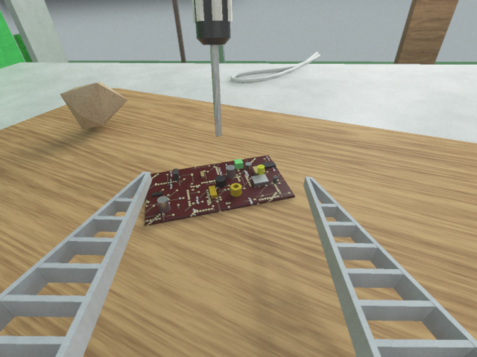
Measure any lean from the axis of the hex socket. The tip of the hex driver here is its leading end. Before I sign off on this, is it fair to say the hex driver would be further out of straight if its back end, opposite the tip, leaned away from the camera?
Yes
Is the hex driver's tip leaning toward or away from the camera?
It's leaning toward the camera.
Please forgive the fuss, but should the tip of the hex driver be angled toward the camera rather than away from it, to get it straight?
No
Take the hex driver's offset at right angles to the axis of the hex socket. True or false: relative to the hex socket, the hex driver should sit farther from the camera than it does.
True
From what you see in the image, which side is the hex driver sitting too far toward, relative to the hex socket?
The left
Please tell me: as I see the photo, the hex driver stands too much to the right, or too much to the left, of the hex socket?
Too much to the left
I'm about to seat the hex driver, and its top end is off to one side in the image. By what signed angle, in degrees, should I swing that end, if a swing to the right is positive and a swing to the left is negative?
-2°
